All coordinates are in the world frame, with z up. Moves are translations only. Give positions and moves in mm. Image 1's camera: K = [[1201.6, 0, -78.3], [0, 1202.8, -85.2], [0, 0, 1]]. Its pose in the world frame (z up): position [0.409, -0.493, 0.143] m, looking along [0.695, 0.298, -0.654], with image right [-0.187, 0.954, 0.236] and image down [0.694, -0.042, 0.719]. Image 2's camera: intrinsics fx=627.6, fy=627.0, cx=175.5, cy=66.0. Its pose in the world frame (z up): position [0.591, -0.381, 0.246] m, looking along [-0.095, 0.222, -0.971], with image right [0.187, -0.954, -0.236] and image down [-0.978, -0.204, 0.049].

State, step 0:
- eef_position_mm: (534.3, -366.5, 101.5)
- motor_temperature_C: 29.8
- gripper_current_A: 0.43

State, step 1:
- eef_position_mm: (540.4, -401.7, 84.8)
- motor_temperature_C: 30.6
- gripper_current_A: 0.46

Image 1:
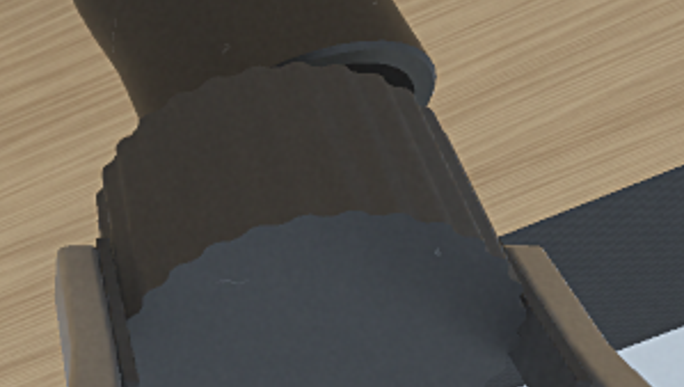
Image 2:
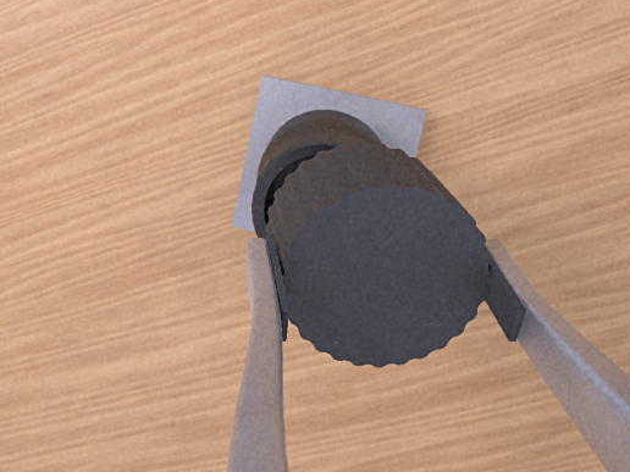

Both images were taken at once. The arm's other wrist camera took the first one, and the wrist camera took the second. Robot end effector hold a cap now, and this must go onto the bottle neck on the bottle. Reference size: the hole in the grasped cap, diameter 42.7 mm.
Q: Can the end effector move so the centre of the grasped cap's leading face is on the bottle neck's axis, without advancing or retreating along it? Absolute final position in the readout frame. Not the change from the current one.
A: (539.2, -393.3, 84.8)
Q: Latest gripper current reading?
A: 0.46 A
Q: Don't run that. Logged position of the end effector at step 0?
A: (534.3, -366.5, 101.5)
